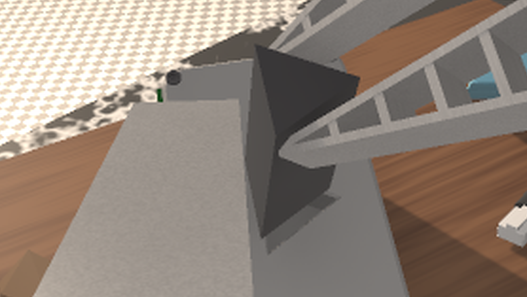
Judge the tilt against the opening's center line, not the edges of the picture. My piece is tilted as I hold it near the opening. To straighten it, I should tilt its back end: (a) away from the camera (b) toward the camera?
b
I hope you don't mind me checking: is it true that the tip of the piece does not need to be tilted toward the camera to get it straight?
Yes
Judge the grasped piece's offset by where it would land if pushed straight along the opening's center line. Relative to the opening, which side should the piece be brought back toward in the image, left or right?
Right
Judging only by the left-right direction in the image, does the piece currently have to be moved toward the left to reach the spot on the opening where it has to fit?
No
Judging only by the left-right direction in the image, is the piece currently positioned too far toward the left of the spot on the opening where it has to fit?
Yes
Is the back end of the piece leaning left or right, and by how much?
Right, 3°
